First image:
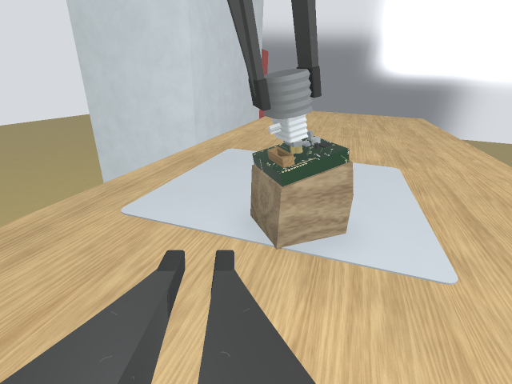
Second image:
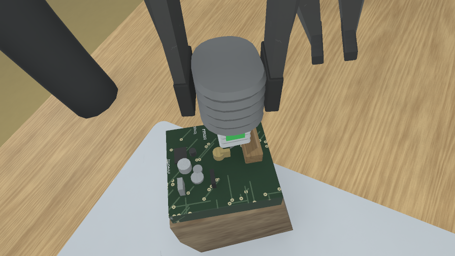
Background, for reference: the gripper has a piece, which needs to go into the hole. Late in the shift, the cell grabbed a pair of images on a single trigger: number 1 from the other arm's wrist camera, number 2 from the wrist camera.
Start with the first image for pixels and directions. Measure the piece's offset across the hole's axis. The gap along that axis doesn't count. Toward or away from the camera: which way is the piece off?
Away from the camera
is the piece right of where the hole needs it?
yes
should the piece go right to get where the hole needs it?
no
